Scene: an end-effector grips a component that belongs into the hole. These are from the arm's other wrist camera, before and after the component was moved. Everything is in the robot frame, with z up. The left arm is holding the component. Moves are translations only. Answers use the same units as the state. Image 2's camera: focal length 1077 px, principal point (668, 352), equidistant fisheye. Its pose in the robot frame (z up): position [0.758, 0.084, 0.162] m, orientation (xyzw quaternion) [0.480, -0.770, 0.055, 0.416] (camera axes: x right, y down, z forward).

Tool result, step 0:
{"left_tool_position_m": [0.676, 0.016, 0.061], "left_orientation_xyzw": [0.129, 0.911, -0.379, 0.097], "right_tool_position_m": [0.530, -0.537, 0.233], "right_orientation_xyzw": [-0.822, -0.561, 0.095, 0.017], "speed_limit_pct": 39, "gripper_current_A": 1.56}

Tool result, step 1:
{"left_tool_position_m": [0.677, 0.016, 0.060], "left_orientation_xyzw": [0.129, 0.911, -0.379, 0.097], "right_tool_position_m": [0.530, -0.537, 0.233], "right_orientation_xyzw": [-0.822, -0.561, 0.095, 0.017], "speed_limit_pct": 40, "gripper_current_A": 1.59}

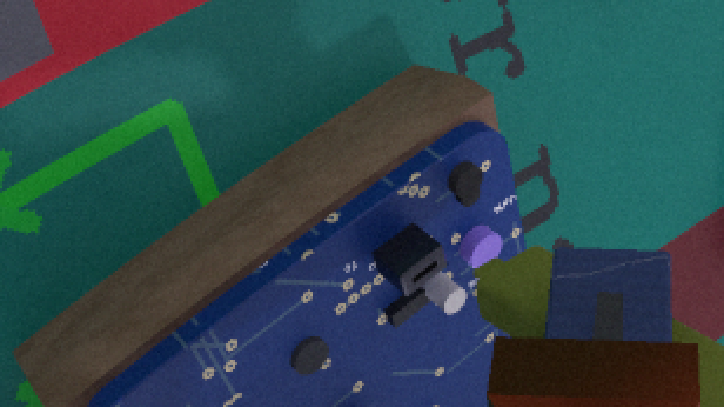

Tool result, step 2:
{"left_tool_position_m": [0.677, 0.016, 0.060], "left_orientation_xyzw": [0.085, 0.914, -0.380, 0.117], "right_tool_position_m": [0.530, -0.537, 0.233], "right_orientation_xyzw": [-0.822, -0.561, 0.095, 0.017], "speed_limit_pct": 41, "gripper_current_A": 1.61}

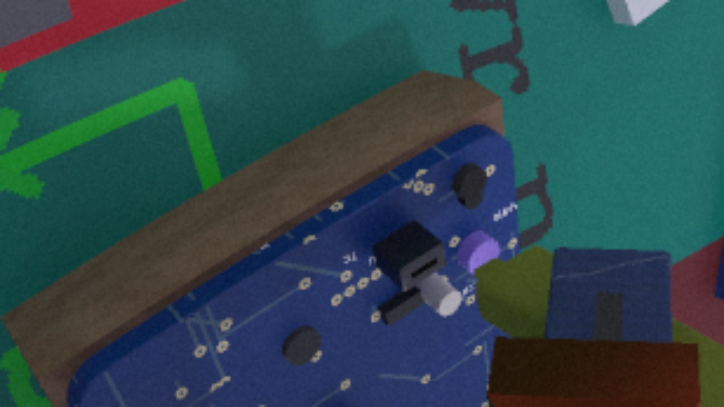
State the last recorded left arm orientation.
[0.085, 0.914, -0.380, 0.117]
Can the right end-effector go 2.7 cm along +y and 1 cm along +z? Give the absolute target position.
[0.530, -0.510, 0.243]
